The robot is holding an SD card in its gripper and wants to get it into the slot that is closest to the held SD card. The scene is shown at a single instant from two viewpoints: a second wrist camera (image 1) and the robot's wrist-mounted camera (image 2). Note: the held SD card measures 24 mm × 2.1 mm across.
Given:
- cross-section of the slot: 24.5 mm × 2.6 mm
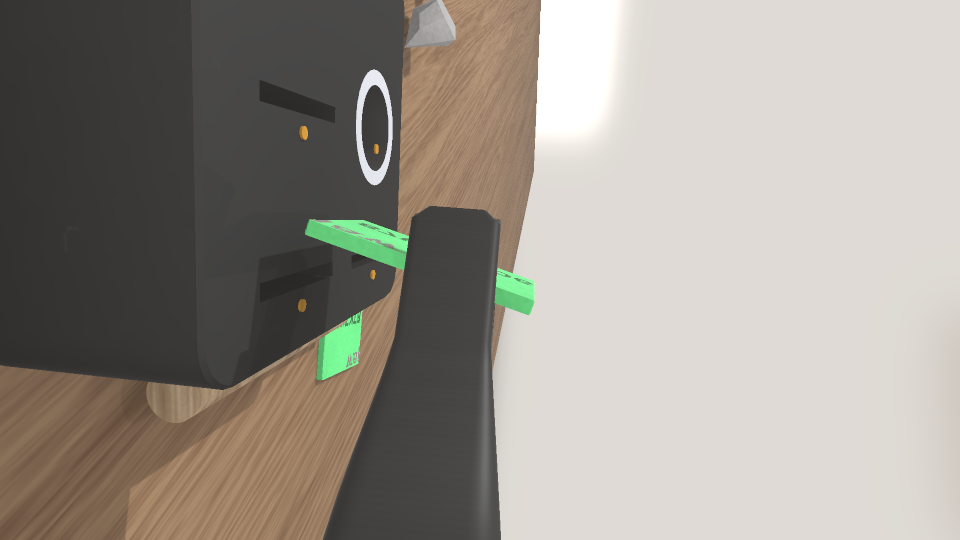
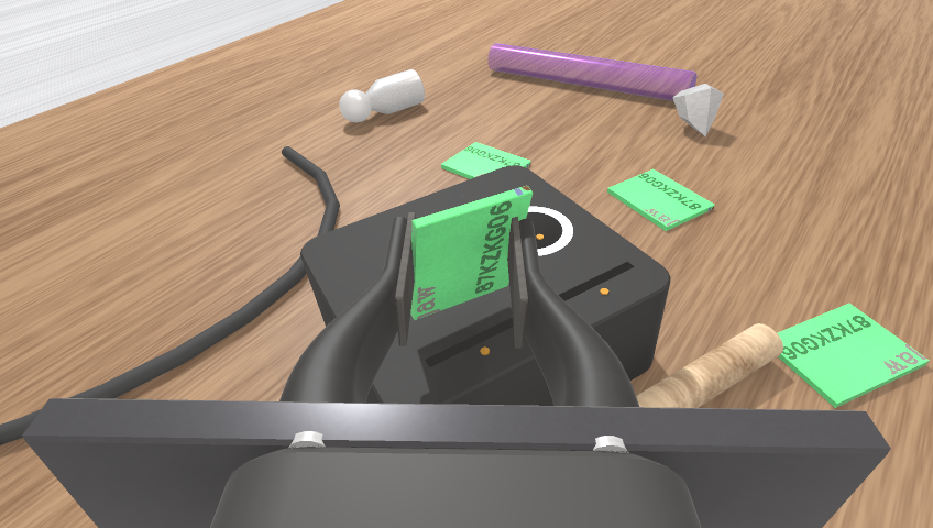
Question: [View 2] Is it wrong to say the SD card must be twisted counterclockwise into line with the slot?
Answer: No
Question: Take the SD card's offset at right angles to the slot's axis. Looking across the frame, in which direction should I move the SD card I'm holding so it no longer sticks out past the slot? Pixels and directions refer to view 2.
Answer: To the right.
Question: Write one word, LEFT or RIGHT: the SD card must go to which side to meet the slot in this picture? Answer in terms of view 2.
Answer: RIGHT
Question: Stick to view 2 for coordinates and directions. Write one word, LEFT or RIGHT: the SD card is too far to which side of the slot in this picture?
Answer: LEFT
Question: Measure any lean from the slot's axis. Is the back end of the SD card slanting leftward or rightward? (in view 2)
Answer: It slants rightward.
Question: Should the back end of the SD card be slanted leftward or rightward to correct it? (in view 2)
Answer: It should be slanted leftward.
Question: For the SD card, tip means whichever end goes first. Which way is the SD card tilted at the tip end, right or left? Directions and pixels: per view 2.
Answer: Left
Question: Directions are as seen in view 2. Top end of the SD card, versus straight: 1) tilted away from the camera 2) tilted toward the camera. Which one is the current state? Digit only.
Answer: 2
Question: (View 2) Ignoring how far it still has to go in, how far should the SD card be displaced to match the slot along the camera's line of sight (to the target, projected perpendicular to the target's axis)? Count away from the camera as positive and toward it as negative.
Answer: -8.3 mm
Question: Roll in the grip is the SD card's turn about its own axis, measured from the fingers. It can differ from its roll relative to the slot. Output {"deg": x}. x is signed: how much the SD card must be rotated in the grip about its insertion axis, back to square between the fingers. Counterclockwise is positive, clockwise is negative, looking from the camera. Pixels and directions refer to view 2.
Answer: {"deg": -27}
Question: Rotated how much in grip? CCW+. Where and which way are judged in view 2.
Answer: +27°
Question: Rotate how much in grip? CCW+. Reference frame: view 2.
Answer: -27°
